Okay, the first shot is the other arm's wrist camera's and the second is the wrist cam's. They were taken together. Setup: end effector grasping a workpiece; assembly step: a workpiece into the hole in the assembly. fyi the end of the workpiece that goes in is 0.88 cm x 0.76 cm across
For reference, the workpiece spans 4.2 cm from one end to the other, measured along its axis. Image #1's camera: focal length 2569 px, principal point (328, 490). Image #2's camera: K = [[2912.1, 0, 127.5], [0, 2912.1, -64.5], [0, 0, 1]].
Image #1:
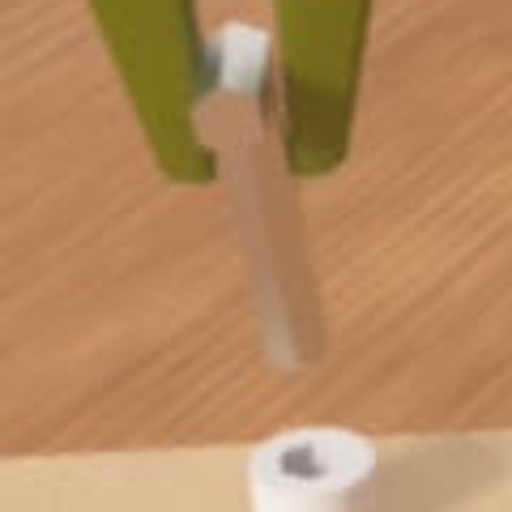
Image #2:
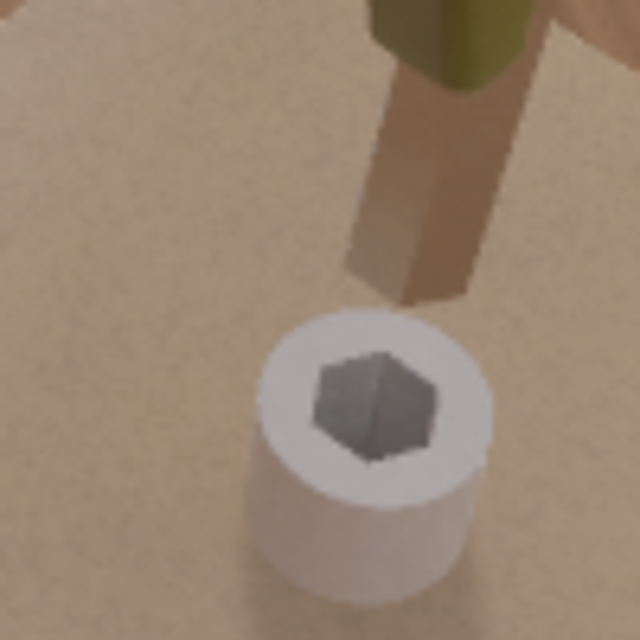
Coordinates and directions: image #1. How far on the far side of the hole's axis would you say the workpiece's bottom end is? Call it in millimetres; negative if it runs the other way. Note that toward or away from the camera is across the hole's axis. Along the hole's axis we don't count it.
0.0
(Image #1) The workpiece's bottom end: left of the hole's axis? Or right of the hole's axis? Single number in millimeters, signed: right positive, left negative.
-0.1
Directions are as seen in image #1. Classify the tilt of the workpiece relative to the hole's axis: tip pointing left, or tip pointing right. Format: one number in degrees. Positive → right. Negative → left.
6.3
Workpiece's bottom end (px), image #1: (300, 354)
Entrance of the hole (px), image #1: (311, 460)
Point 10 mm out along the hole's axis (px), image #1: (305, 391)
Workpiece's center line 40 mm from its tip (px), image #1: (232, 50)
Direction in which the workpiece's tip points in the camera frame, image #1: [0.19, 0.83, 0.53]
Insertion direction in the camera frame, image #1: [0.08, 0.84, 0.54]
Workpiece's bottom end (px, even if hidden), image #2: (406, 261)
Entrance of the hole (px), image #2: (375, 405)
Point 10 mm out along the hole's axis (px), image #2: (394, 313)
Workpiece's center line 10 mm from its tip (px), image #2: (439, 148)
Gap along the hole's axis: 15.2 mm
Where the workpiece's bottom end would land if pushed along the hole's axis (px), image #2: (377, 405)
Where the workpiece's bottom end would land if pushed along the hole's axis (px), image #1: (310, 460)
